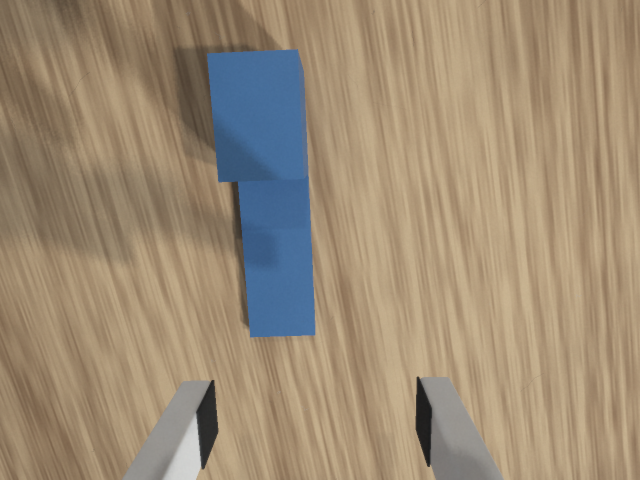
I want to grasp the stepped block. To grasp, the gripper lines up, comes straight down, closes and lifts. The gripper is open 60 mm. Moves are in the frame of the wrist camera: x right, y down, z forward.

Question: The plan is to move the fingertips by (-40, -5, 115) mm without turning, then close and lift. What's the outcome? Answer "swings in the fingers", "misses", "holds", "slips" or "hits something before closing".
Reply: hits something before closing

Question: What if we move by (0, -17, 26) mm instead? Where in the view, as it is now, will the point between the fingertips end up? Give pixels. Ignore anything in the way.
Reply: (316, 330)

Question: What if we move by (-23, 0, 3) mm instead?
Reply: (240, 401)

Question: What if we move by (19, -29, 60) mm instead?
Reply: (360, 285)

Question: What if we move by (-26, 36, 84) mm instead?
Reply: (265, 410)

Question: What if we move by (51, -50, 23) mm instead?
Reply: (459, 239)

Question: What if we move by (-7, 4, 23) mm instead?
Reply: (297, 390)

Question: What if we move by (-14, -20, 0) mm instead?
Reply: (269, 339)

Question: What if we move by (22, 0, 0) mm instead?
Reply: (387, 404)
